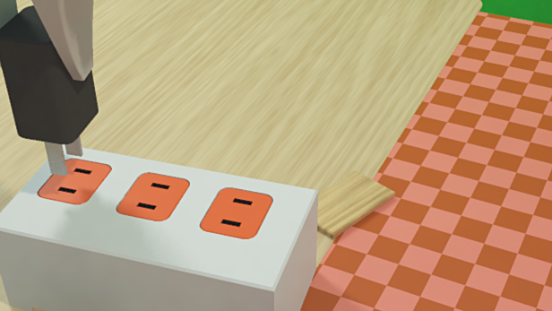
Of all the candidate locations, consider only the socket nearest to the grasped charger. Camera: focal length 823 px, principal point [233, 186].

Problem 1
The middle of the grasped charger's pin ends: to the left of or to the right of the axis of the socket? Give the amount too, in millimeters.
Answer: 2 mm left
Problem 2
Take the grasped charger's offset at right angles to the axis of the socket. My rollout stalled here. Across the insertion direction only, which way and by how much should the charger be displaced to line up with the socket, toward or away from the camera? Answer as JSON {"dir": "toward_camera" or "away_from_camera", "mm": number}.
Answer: {"dir": "away_from_camera", "mm": 4}
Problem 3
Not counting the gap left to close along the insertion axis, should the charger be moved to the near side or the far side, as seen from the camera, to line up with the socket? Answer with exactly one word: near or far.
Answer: far
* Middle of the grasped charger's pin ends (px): [67, 164]
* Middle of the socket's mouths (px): [75, 180]
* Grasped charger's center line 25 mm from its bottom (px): [56, 108]
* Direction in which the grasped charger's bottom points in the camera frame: [0.04, 0.79, 0.61]
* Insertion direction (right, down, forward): [0.04, 0.79, 0.61]
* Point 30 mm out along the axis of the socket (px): [62, 115]
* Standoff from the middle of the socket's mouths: 11 mm
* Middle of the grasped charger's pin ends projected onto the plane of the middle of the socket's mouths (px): [72, 187]
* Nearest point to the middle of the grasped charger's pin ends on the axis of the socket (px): [70, 157]
